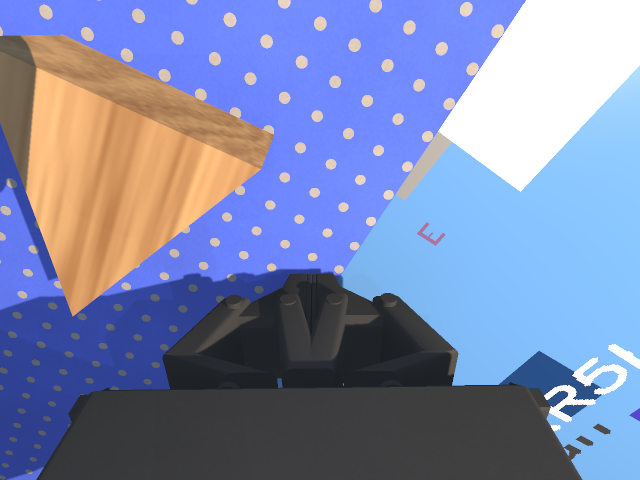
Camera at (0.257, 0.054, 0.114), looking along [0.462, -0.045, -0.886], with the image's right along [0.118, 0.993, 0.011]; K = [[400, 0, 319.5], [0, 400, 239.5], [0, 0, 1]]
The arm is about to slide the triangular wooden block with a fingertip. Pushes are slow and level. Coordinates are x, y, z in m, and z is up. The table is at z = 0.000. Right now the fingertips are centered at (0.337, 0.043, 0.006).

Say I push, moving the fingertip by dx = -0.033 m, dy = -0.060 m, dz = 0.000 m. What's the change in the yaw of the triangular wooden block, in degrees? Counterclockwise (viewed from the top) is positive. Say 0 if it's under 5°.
-37
